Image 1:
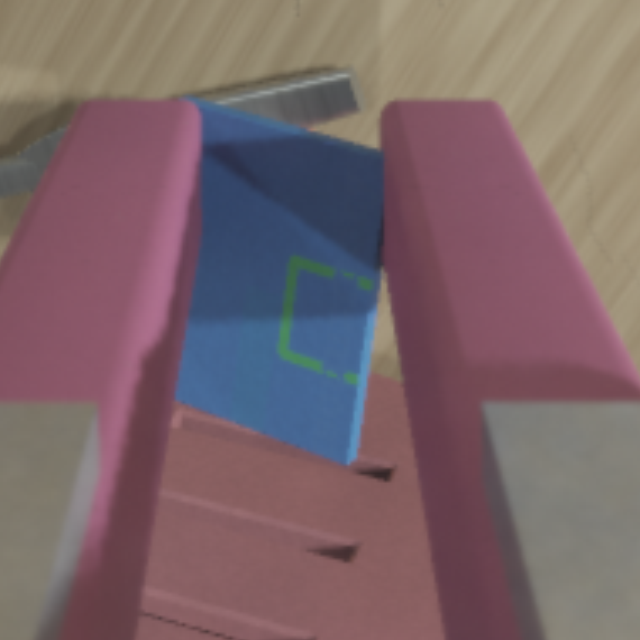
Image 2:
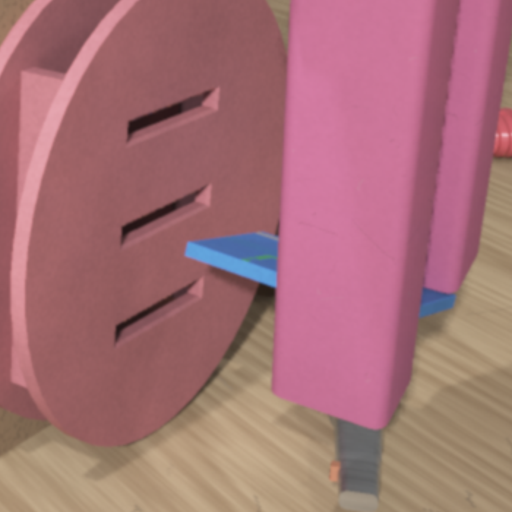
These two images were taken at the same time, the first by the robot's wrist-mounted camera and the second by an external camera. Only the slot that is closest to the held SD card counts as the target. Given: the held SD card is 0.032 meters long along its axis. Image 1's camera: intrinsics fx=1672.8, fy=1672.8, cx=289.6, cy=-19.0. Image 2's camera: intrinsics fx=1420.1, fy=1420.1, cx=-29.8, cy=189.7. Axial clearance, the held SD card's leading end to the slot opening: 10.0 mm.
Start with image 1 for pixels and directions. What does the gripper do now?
Swing the held SD card's back end 2.5 deg closer to the camera, pivoting on its leading end. Roll it 12.5 deg counterclockwise, as seen from its back end. Move the held SD card 2 mm closer to the camera. Then slide it straight in.
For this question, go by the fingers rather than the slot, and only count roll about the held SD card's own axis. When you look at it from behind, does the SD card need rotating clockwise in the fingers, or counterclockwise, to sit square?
counterclockwise
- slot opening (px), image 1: (235, 520)
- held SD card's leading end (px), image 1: (247, 423)
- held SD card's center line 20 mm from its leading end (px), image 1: (270, 240)
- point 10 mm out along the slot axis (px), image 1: (244, 433)
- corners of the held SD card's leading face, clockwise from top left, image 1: (144, 389), (155, 383), (356, 459), (346, 467)
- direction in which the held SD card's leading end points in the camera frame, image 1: [-0.12, 0.97, 0.22]
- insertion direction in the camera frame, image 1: [-0.10, 0.96, 0.26]
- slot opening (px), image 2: (167, 215)
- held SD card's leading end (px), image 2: (224, 242)
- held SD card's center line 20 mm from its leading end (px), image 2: (345, 283)
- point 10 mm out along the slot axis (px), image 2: (224, 231)
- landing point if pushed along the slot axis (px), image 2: (167, 226)
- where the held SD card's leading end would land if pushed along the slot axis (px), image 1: (238, 510)
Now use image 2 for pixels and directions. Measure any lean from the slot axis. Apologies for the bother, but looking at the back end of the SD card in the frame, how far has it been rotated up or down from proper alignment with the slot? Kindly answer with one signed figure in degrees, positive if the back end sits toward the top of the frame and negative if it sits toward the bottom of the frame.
-2.5°
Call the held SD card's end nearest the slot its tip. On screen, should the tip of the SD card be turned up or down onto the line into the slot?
down
